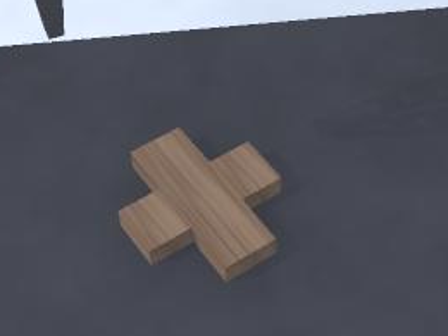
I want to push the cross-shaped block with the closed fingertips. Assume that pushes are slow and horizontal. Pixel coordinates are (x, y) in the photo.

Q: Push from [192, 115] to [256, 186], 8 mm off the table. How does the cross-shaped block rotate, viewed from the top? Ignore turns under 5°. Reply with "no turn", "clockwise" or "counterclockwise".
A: clockwise
